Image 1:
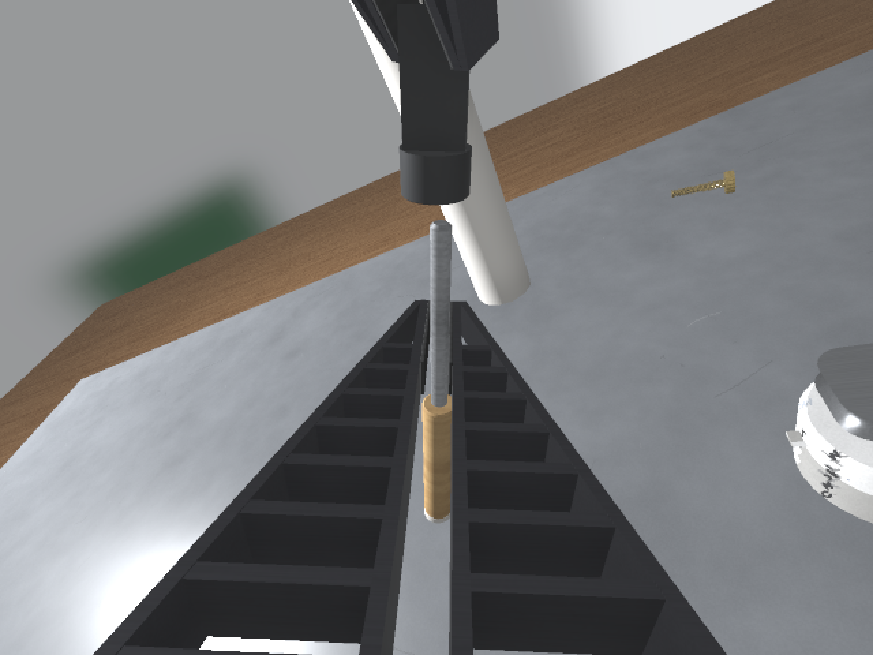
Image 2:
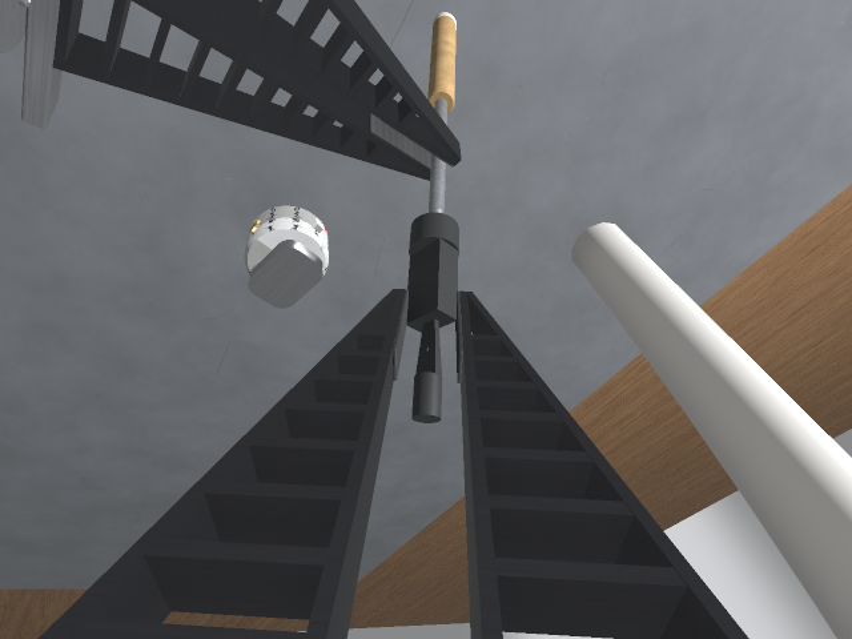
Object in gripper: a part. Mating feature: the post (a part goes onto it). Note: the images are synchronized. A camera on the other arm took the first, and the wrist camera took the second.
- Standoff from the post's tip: 8 mm
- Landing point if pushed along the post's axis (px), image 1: [435, 224]
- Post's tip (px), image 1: [440, 222]
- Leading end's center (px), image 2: [435, 228]

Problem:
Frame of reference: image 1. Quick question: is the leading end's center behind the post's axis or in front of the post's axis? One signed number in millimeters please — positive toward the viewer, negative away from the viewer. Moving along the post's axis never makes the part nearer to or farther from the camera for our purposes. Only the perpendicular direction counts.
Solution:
1
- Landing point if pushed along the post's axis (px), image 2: [435, 211]
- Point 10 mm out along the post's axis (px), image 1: [441, 182]

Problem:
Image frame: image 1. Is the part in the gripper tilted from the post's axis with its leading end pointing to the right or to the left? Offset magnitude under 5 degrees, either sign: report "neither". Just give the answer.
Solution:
neither

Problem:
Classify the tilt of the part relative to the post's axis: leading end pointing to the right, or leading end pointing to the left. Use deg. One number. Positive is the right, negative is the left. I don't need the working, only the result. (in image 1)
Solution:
0
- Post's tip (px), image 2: [436, 215]
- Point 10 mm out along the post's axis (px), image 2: [435, 237]
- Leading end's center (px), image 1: [435, 193]
